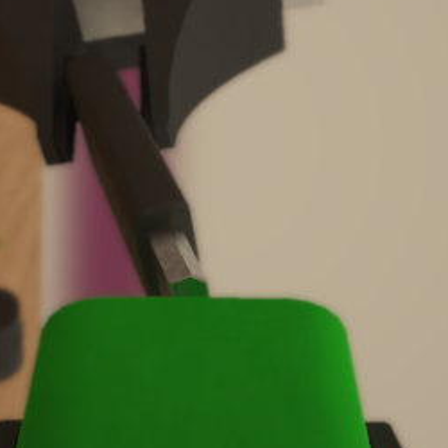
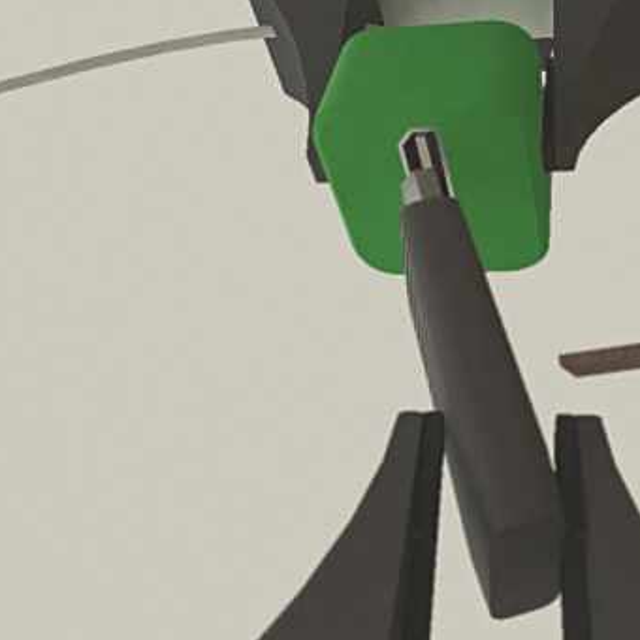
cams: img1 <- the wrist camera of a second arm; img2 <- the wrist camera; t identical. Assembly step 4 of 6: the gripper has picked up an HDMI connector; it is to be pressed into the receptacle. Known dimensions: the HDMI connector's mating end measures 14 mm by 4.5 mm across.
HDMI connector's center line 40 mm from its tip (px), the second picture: (496, 471)
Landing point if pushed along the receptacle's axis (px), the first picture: (195, 366)
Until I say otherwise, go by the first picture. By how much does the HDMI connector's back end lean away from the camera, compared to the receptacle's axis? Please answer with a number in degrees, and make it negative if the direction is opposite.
0
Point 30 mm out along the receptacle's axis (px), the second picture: (389, 345)
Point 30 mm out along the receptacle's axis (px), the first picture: (196, 191)
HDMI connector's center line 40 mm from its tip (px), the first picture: (109, 130)
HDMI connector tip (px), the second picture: (419, 208)
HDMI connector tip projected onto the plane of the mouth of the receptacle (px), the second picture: (427, 171)
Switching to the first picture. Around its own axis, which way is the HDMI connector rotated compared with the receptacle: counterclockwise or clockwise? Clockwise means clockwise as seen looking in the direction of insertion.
Clockwise
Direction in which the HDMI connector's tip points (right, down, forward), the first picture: [0.34, 0.56, -0.75]
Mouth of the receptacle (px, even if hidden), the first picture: (195, 365)
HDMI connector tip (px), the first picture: (195, 315)
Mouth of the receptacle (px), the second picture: (426, 170)
